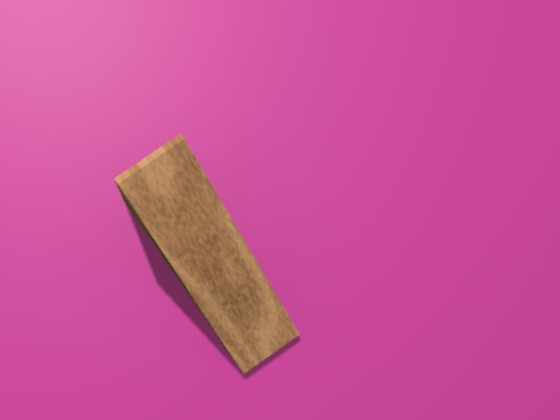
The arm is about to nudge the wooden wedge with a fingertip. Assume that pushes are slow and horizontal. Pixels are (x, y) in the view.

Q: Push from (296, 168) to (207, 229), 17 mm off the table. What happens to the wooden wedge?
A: It slides along with almost no turn.
